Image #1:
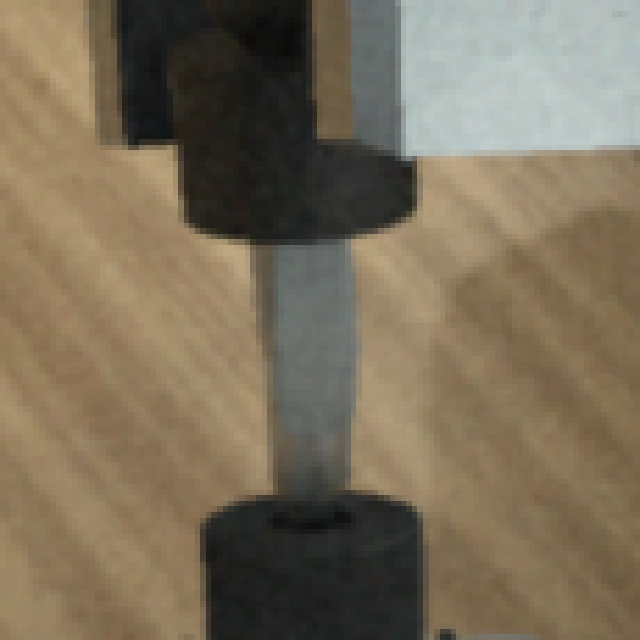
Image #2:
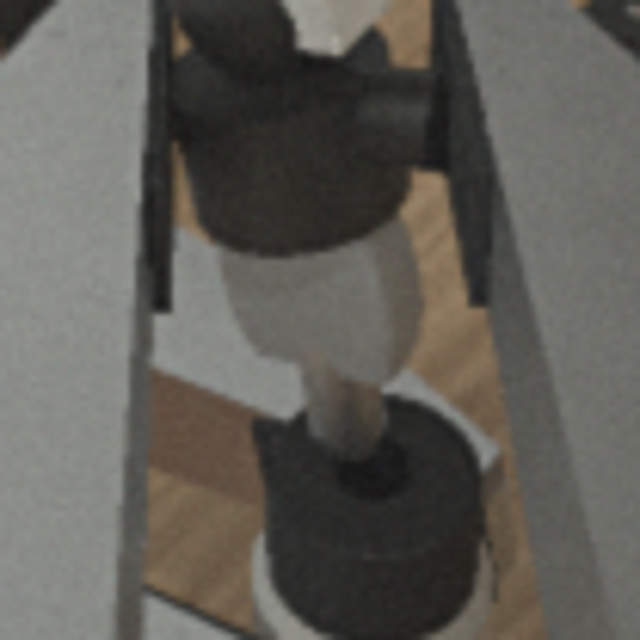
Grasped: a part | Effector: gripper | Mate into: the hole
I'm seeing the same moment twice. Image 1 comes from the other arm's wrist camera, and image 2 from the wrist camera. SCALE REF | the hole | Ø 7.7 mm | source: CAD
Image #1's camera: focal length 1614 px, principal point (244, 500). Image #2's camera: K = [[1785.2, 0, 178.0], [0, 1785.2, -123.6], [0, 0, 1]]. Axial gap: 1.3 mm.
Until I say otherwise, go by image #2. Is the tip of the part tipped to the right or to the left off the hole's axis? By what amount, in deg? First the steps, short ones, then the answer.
Tip at (354, 448)
30 mm back along its center line: (296, 166)
If it were straight, that would be at (354, 185)
The difference has a component of 58.7 px to the left
At about 11.98 px/mm, that's 58.7 / 11.98 = 4.9 mm
Its back end leans asin(4.9 / 30) = 9° that way, so its tip points to the right
=> 9° right

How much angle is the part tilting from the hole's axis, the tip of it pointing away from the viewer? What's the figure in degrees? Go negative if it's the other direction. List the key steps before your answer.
If it were straight, the part would be seen about 44° from end-on
It's seen about 51° from end-on
Its back end leans 51 - 44 = 7° away from the viewer, so its tip points toward the viewer
=> -7

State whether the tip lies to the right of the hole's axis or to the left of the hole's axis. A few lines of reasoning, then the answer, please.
Tip at (354, 448), hole at (372, 468)
Gap along the axis ≈ 1.3 mm
Pushed straight in, it lands at (354, 459)
Its miss has a component of 18.4 px to the left
Scale that way ≈ 11.08 px/mm
Offset = 18.4 / 11.08 = 1.7 mm
=> Left
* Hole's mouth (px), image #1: (311, 519)
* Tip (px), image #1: (312, 511)
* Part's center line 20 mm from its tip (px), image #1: (302, 293)
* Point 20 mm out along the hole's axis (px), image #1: (300, 294)
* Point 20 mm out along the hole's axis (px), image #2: (374, 299)
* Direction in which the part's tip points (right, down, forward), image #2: [0.20, 0.91, 0.36]
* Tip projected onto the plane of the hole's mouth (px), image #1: (312, 525)
